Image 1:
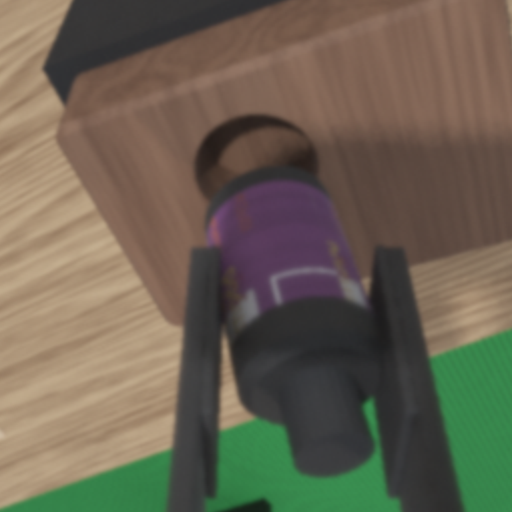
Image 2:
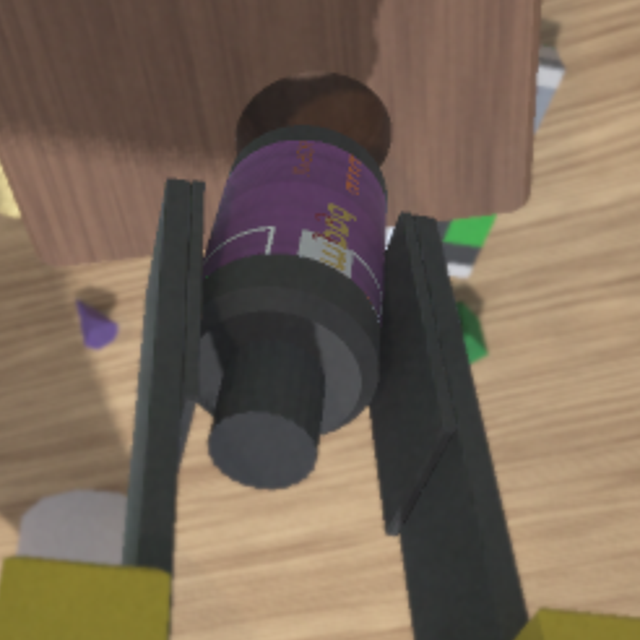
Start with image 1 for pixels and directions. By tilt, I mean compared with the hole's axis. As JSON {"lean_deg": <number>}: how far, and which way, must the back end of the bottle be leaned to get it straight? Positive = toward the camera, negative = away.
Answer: {"lean_deg": 5}
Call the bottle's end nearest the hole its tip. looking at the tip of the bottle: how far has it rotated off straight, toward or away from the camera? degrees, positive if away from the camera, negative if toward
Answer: -5°
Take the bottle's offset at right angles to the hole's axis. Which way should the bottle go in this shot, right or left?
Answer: It should go left.
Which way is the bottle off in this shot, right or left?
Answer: It's off to the right.
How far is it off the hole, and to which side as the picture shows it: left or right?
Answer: 1.9 mm to the right
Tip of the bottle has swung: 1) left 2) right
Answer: 1
